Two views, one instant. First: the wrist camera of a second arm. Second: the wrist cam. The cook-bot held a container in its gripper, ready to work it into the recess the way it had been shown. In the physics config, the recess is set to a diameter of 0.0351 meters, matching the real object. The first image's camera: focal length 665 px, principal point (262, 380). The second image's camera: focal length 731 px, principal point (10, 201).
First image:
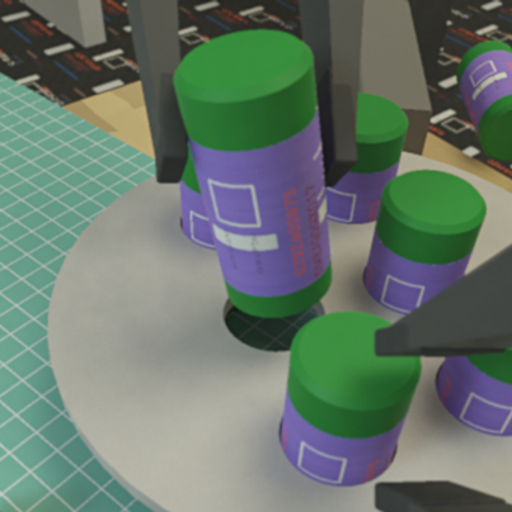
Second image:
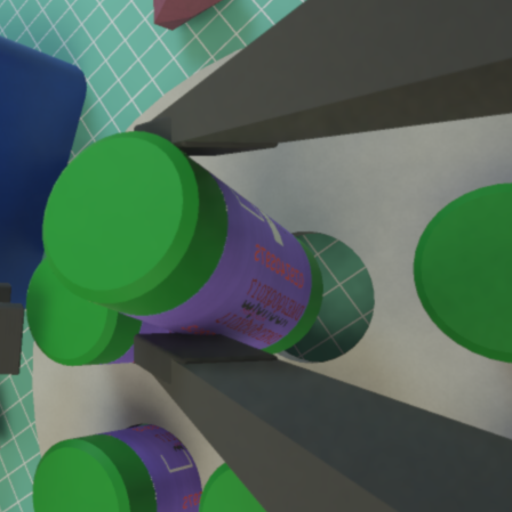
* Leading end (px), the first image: (279, 284)
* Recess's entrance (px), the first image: (274, 313)
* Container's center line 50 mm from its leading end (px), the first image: (255, 140)
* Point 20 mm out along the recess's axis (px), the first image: (277, 269)
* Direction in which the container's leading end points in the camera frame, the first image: [0.15, 0.64, 0.75]
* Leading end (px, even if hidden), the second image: (257, 291)
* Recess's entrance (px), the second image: (304, 296)
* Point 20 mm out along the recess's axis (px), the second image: (272, 294)
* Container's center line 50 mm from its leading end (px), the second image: (164, 241)
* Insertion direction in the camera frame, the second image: [0.69, 0.12, 0.71]
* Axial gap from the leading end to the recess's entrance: 18 mm
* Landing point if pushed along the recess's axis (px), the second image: (287, 293)
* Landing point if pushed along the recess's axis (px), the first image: (276, 323)
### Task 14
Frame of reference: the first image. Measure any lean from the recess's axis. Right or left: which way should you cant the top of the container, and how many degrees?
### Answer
Right, 11 degrees
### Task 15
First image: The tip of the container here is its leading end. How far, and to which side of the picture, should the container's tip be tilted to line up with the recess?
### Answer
11° to the left
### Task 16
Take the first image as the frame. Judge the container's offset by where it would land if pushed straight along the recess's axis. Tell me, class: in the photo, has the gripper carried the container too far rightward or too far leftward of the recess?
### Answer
It has carried it too far rightward.
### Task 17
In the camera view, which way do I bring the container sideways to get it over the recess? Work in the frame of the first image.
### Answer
To the left
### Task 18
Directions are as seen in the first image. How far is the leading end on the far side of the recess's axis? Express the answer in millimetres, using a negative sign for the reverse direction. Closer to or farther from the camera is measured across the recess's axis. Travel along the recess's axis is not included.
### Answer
-5
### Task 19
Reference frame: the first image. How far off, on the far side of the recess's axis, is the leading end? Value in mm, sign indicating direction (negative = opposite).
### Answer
-5
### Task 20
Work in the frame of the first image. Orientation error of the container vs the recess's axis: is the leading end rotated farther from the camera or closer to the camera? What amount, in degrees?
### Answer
0 deg
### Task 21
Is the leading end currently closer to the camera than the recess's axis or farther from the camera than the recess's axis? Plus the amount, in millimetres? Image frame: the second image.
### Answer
Farther, 5 mm
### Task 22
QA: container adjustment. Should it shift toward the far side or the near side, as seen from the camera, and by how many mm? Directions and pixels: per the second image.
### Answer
Near side, 5 mm
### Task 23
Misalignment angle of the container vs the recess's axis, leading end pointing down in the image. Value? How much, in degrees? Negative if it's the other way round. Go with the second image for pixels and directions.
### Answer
10
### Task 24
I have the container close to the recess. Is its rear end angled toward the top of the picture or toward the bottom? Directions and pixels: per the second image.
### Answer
Top
